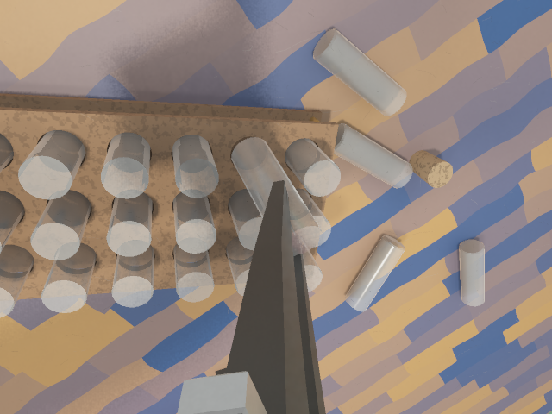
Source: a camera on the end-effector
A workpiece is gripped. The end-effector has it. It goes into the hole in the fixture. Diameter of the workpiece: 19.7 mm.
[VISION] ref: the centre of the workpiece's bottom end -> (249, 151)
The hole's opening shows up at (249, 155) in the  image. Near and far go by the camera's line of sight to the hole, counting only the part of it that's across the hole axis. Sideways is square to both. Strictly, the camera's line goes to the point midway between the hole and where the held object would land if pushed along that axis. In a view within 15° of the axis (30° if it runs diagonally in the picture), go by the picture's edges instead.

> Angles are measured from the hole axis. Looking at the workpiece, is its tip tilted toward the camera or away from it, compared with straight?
toward
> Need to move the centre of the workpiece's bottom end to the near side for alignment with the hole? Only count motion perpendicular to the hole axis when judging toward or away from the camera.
no
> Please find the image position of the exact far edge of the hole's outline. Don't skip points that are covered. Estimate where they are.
(258, 170)
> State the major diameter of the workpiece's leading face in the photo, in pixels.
35
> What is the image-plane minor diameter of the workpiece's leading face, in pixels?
25
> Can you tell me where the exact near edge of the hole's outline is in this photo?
(240, 139)
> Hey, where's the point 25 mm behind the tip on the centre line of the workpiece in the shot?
(268, 184)
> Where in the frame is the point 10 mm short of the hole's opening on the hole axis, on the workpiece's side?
(253, 161)
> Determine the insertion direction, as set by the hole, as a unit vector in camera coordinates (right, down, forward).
[-0.27, -0.46, 0.85]
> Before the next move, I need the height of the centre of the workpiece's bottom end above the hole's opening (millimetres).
16
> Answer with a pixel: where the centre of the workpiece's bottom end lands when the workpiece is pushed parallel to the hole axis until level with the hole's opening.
(243, 142)
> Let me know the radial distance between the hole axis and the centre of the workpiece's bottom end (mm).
8
